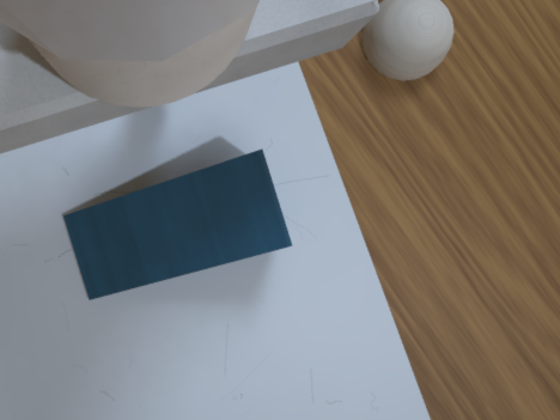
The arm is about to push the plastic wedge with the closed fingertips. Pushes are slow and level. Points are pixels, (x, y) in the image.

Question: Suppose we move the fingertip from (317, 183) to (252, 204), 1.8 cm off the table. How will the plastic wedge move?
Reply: It slides along with almost no turn.
